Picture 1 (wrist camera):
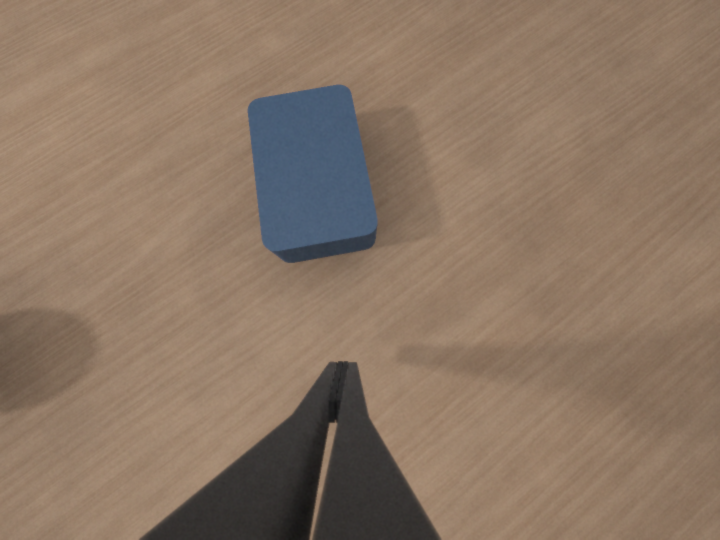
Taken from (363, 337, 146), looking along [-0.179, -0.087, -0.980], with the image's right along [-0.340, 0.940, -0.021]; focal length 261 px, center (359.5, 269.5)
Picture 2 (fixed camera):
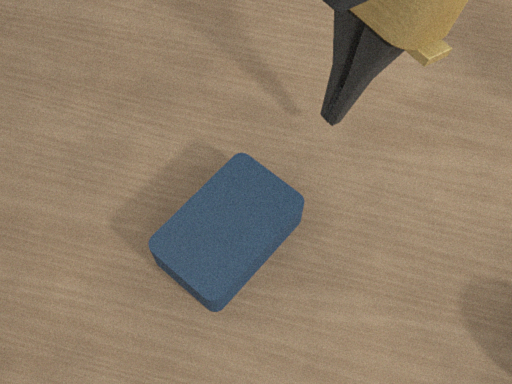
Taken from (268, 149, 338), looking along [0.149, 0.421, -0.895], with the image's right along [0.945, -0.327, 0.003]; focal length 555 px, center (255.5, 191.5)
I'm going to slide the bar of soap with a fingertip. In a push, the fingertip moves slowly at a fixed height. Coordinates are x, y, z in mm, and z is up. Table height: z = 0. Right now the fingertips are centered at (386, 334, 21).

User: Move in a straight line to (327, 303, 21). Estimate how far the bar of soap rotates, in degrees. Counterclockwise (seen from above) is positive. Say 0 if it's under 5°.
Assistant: 0

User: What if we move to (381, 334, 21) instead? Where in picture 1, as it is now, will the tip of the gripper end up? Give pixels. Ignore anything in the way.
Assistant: (347, 358)

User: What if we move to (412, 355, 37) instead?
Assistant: (367, 465)

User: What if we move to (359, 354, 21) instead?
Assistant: (403, 326)
